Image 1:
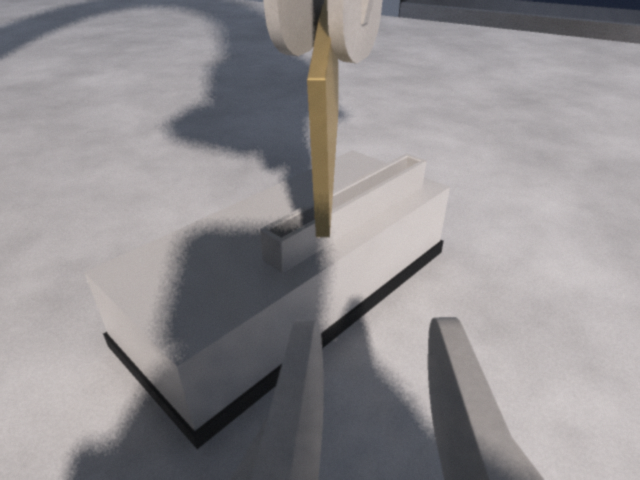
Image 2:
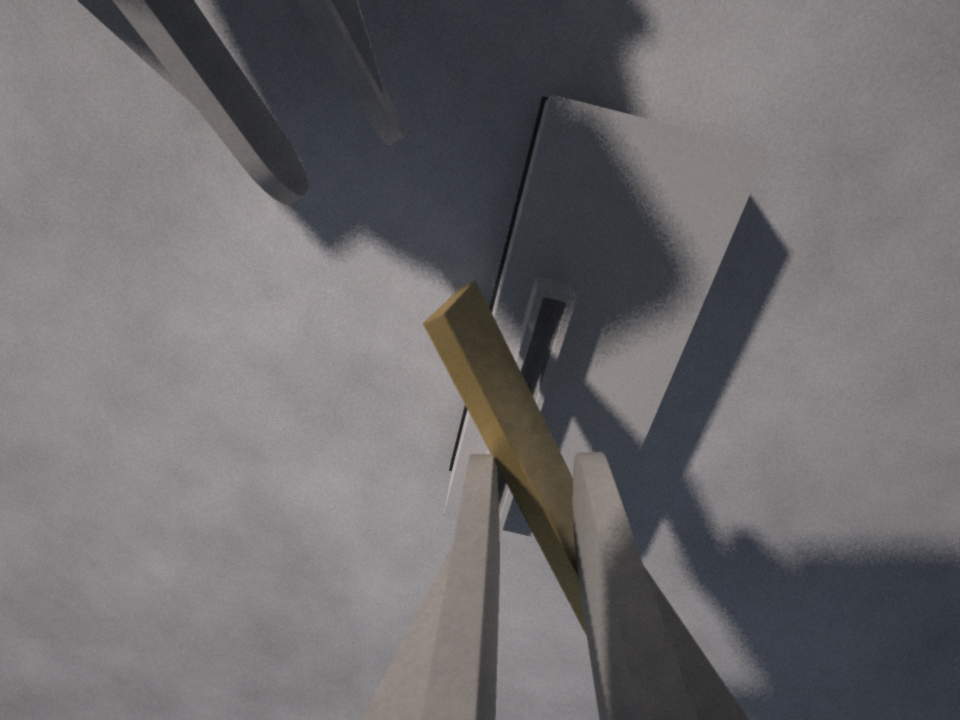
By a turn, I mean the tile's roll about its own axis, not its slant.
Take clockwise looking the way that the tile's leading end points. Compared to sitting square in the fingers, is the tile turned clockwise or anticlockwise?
Anticlockwise
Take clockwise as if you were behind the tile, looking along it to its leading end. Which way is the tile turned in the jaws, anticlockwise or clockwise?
Anticlockwise
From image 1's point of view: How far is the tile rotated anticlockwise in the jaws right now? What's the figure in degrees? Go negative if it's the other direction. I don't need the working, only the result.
24
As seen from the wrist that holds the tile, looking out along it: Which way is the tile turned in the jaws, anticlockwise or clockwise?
Anticlockwise
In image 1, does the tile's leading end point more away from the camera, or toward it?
Away
